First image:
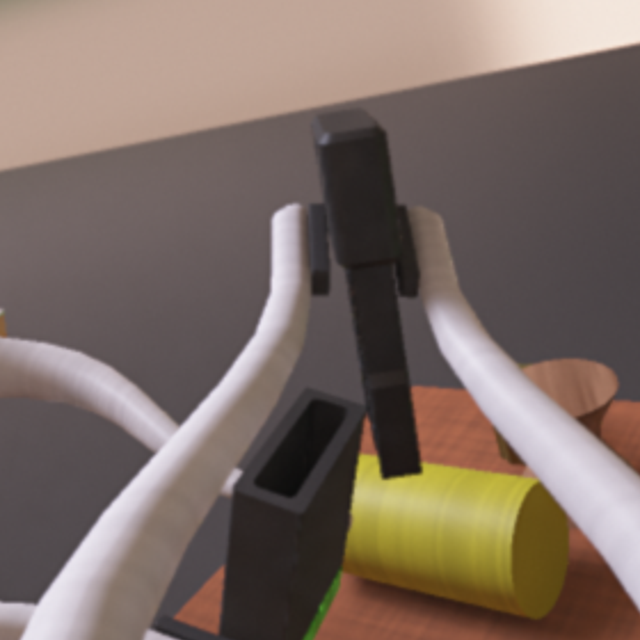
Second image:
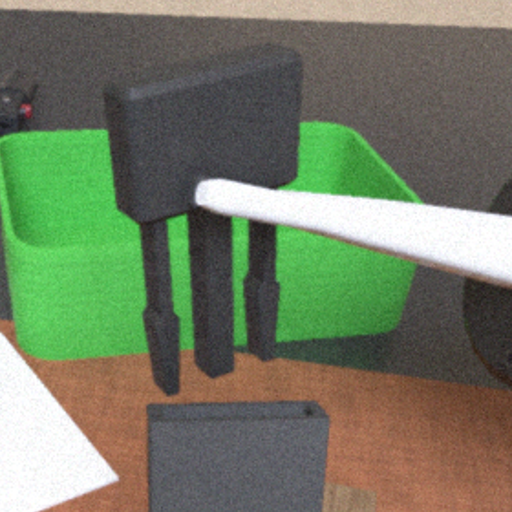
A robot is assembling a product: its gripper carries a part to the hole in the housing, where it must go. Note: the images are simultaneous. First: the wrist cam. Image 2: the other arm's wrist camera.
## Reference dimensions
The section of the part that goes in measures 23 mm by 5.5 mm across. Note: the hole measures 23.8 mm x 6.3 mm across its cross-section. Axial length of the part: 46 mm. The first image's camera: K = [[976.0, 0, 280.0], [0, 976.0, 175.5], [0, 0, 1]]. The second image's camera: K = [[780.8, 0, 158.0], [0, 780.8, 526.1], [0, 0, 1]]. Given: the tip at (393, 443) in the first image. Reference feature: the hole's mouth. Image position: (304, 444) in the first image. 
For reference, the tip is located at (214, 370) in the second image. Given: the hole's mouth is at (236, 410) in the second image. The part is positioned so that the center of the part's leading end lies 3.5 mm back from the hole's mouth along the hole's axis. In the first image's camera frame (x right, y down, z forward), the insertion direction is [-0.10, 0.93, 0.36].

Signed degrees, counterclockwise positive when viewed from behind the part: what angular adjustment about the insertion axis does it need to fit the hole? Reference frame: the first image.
-23
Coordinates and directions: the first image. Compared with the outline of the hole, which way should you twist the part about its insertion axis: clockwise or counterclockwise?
Twist it clockwise.
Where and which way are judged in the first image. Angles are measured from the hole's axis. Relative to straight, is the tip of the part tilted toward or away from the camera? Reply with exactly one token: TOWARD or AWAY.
TOWARD
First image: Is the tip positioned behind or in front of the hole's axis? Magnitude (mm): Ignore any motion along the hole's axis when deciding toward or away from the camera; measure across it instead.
in front, 1.0 mm
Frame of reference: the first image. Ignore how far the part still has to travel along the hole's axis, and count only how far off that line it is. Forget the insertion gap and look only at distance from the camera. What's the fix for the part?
Move it away from the camera.
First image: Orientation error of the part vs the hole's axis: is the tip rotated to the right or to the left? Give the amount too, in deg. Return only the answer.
right, 16°
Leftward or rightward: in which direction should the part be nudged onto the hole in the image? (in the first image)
Leftward
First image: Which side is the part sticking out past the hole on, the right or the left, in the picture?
right
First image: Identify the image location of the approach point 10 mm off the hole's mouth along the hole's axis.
(311, 384)
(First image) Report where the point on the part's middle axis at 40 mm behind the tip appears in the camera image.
(350, 163)
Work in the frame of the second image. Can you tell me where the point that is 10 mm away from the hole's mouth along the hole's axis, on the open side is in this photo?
(238, 347)
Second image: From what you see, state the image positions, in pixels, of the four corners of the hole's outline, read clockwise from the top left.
(159, 406), (306, 403), (315, 415), (161, 418)
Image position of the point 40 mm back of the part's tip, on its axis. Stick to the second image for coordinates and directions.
(205, 114)
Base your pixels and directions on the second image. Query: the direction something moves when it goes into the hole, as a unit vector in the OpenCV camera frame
[0.01, 0.91, 0.42]
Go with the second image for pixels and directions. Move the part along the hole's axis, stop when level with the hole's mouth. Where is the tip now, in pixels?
(214, 390)
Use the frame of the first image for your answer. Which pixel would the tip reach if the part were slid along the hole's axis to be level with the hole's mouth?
(389, 463)
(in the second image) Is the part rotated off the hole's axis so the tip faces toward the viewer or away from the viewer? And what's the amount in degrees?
away, 19°
